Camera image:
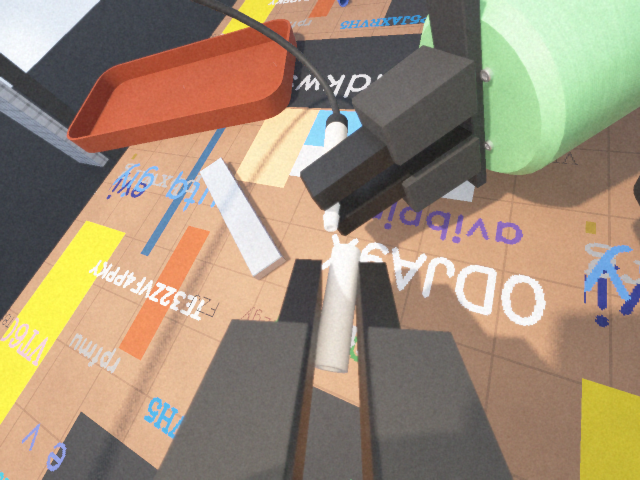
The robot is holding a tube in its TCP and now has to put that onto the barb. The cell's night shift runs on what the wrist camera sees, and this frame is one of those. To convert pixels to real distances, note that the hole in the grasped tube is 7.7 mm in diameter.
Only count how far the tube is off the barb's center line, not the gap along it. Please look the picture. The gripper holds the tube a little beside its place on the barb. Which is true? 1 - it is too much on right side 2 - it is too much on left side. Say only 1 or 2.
1

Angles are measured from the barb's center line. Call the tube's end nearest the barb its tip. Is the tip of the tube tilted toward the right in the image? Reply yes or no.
yes

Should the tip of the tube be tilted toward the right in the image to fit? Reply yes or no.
no

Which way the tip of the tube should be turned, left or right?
It should be turned to the left.

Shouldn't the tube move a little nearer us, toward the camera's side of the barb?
Yes
